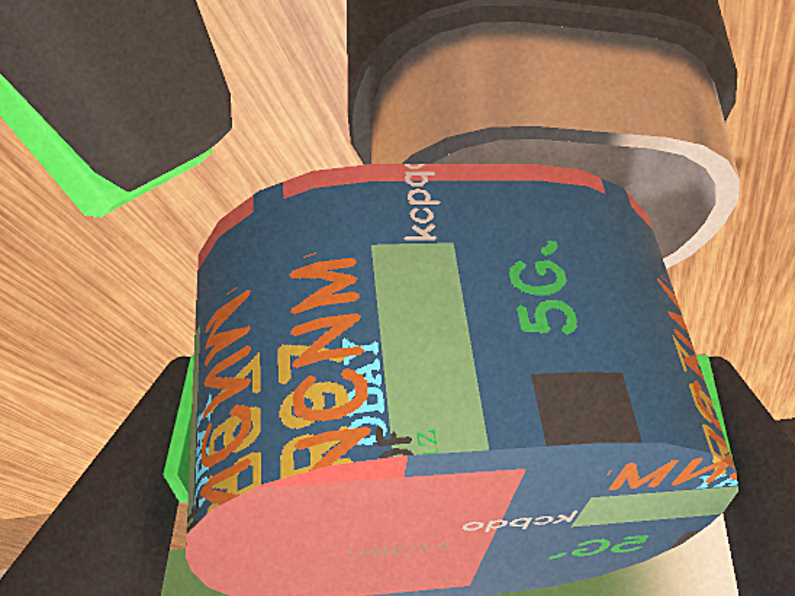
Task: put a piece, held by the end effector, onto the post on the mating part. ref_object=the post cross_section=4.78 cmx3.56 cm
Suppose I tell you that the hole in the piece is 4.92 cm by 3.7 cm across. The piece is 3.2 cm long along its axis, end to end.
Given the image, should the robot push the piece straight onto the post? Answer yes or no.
No. Tilt the piece's rear end 5° to the left and 7° away from the viewer, pivoting on its leading end. Roll it 3° clockwise, as seen from its rear end. Shift the piece 16.4 mm to the right and 6.3 mm away from the viewer. Then push it straight on.
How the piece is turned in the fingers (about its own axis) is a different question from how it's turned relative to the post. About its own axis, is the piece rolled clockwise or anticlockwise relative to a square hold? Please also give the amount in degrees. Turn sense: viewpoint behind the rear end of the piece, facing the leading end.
clockwise, 7°
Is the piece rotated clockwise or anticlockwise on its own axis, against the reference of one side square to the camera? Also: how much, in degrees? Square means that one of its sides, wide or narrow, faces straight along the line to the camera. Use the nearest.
clockwise, 11°
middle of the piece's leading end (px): [430, 287]
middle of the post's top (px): [553, 220]
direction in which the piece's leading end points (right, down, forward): [-0.13, -0.84, 0.53]
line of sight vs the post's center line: 57°
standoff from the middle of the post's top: 11.8 mm
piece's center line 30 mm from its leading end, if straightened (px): [444, 536]
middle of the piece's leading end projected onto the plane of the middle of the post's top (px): [425, 206]
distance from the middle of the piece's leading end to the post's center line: 17.5 mm
